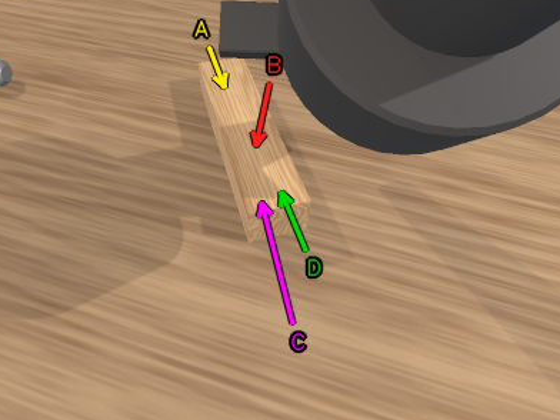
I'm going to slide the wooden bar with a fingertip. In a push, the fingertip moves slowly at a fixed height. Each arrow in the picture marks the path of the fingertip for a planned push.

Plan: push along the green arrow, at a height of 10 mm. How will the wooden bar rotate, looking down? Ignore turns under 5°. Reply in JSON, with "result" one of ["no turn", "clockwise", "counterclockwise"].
{"result": "no turn"}
